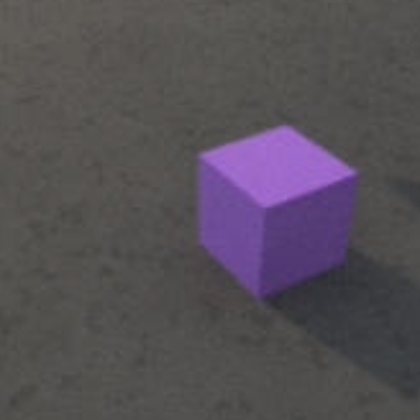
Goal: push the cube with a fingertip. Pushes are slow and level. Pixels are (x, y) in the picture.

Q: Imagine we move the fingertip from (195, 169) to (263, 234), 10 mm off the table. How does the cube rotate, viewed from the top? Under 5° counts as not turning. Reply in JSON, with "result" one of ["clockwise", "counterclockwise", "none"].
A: {"result": "counterclockwise"}
